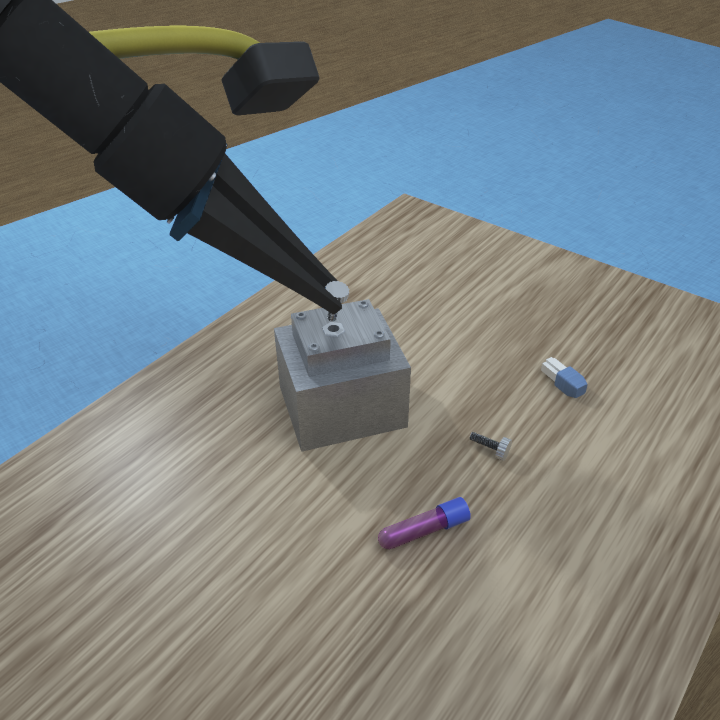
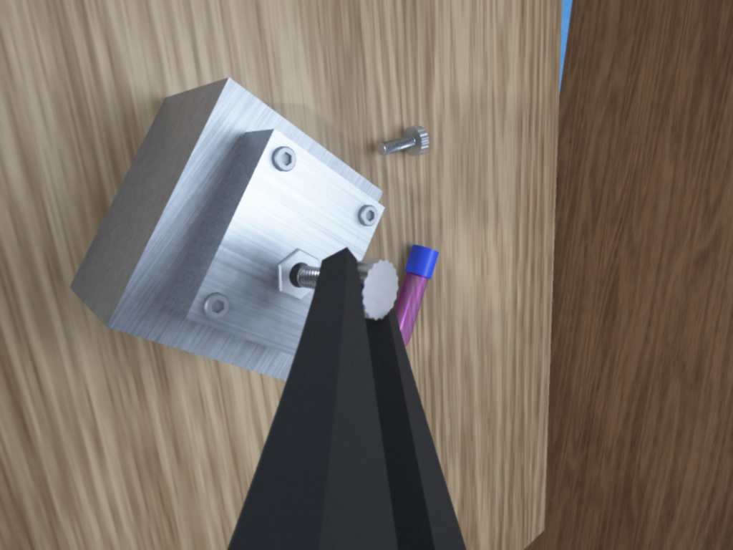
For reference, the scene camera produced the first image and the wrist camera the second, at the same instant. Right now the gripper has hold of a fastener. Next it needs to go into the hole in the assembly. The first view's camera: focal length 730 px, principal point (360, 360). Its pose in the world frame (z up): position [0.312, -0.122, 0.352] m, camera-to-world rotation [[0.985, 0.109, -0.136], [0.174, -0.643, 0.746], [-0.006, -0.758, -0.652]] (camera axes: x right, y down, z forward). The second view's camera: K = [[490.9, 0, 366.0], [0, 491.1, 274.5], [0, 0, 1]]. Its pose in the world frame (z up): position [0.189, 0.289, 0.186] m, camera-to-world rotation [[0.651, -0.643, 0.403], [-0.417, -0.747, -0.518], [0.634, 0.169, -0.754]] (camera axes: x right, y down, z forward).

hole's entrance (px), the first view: (333, 328)
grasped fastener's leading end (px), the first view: (331, 318)
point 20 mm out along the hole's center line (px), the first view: (332, 302)
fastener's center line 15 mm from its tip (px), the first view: (335, 301)
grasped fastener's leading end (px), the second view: (304, 276)
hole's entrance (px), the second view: (300, 275)
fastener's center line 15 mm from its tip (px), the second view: (348, 283)
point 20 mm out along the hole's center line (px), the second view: (343, 288)
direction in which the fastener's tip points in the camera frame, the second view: [-0.79, -0.12, 0.60]
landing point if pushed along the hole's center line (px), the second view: (292, 272)
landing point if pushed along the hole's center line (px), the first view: (331, 326)
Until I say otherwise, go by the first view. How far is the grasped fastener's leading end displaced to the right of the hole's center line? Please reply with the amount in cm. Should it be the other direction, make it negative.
-0.09
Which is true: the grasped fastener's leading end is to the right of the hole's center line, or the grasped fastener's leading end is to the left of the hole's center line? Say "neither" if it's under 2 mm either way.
neither
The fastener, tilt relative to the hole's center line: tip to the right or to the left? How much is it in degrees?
9° left
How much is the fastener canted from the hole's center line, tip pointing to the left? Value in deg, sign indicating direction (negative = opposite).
9
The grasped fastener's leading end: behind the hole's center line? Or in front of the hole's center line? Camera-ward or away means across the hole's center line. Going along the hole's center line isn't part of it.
behind
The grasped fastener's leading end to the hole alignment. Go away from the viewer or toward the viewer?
toward
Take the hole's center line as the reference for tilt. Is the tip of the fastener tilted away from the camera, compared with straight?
Yes
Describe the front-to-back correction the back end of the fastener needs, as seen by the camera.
Leaning away from the camera
